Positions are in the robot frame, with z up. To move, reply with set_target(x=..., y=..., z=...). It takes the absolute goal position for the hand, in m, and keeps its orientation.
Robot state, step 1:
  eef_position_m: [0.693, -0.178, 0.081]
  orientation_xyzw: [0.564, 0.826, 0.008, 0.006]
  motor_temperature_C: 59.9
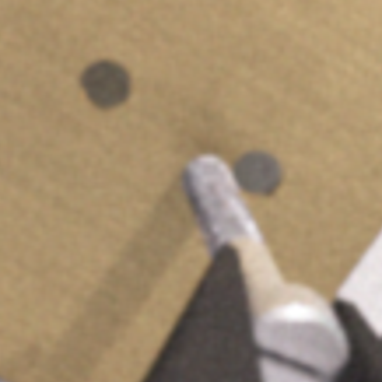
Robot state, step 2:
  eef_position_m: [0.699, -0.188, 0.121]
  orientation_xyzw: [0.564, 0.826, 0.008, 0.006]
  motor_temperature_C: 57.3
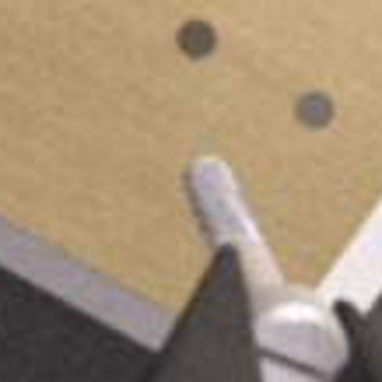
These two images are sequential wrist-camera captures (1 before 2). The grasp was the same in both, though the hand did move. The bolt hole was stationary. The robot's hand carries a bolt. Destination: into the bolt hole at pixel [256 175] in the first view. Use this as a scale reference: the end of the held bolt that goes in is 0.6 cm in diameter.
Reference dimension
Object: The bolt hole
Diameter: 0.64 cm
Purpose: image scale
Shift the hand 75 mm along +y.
set_target(x=0.699, y=-0.113, z=0.121)

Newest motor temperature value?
57.3 C
